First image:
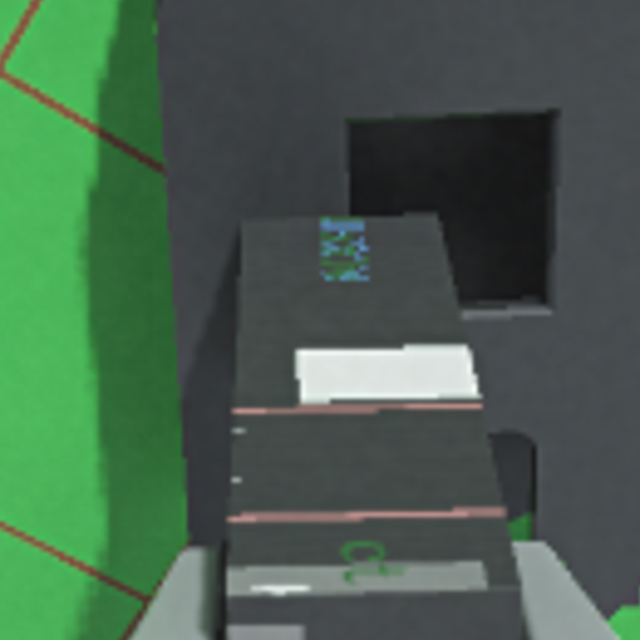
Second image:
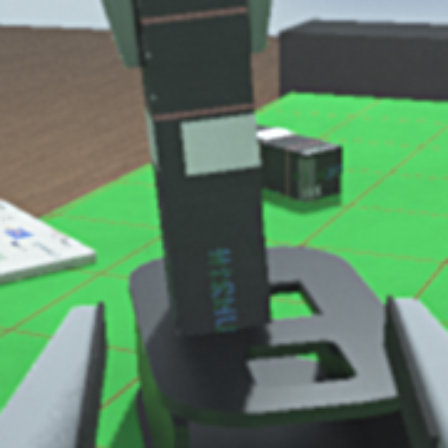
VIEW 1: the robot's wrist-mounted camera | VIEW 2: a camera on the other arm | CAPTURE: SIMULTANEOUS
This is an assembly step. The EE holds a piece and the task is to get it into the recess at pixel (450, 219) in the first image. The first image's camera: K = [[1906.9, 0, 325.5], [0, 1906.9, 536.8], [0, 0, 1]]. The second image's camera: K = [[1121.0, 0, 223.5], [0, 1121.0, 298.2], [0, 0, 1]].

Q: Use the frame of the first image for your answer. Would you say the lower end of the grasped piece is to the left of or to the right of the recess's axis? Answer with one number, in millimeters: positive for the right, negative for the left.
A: -14.1
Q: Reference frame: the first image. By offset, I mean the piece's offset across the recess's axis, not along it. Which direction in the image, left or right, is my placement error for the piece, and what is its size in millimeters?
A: Left, 14.1 mm
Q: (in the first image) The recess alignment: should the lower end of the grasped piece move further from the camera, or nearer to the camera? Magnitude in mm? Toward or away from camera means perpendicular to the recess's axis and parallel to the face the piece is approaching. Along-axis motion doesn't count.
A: Nearer, 4.6 mm
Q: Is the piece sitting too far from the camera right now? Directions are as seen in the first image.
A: Yes
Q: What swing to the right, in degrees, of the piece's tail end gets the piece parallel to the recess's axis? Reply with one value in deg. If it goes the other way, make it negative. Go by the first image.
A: 4
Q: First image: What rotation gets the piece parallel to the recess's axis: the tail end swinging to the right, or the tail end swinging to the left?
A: Right
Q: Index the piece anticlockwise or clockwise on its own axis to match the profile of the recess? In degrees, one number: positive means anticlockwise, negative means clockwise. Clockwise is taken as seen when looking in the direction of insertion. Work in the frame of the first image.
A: 1
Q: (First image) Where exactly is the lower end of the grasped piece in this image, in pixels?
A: [341, 307]
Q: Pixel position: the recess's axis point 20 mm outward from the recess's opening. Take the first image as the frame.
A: [481, 287]
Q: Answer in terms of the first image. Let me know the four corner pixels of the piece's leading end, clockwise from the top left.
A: [242, 218], [437, 214], [435, 392], [249, 396]
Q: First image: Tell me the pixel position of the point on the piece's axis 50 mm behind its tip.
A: [359, 529]
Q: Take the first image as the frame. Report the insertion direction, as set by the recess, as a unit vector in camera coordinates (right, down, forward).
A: [-0.09, -0.47, 0.88]
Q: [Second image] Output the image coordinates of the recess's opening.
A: [263, 300]
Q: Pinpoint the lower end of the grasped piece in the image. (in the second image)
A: [219, 313]
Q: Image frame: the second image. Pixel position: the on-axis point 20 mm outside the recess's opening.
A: [262, 218]
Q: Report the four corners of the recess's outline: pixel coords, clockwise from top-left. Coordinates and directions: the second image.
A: [211, 288], [298, 281], [320, 313], [226, 321]
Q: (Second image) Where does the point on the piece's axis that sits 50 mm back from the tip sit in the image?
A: [196, 91]
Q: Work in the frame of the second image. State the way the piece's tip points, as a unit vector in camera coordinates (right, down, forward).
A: [0.09, 0.92, 0.37]
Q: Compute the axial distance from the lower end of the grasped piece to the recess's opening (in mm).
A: 1.4 mm
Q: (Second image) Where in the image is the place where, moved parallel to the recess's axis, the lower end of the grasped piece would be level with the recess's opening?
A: [219, 319]
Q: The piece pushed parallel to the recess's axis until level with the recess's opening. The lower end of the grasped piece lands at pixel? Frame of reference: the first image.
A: [339, 303]
